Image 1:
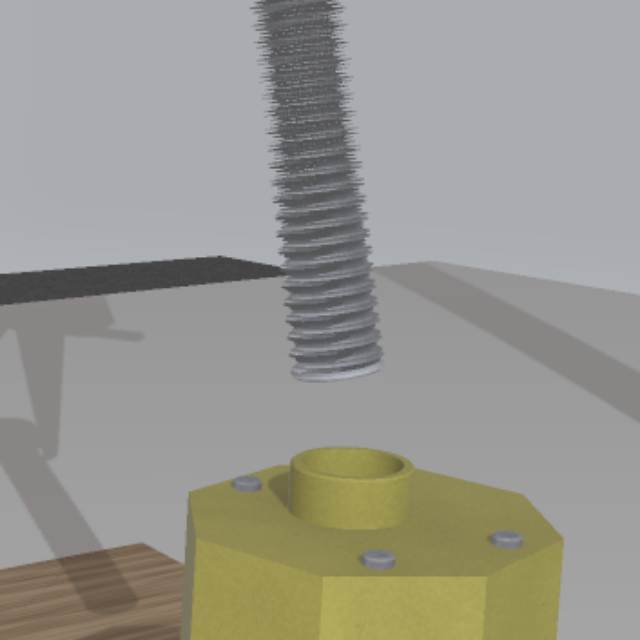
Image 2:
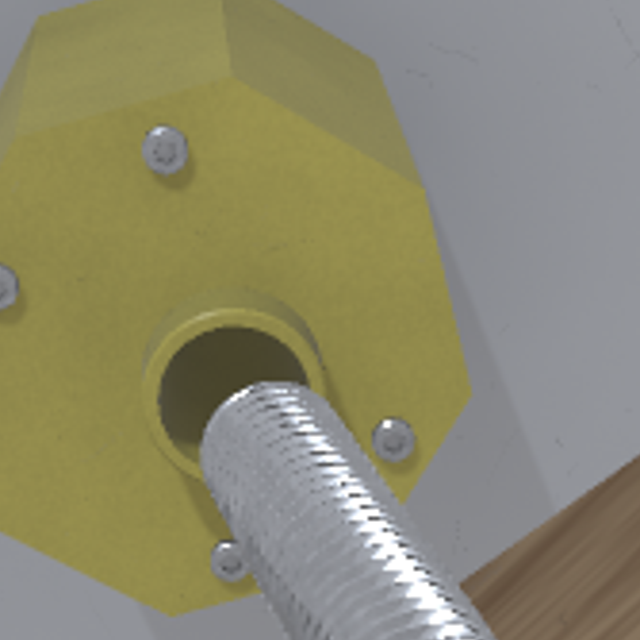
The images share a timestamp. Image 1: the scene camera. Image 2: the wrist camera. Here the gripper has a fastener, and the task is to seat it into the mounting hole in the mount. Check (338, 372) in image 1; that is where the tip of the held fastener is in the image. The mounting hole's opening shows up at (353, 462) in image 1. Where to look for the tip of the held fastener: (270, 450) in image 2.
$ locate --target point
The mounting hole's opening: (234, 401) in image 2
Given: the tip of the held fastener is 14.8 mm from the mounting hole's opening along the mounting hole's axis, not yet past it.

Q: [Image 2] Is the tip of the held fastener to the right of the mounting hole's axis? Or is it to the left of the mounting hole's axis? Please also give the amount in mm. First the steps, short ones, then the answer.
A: Tip at (270, 450), mounting hole at (234, 401)
Gap along the axis ≈ 14.8 mm
Pushed straight in, it lands at (264, 401)
Its miss has a component of 29.8 px to the right
Scale that way ≈ 8.99 px/mm
Offset = 29.8 / 8.99 = 3.3 mm
Answer: 3.3 mm right
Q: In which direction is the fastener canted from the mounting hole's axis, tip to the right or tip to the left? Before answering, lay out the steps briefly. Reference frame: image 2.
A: Tip at (270, 450)
30 mm back along its center line: (338, 561)
If it were straight, that would be at (285, 566)
The difference has a component of 53.9 px to the right
At about 10.55 px/mm, that's 53.9 / 10.55 = 5.1 mm
Its tail end leans asin(5.1 / 30) = 10° that way, so its tip points to the left
Answer: Left
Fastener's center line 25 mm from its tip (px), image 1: (322, 222)
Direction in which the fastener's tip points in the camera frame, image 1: [0.11, 0.99, 0.06]
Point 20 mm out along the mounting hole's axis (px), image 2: (240, 468)
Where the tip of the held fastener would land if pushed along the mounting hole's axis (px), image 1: (333, 460)
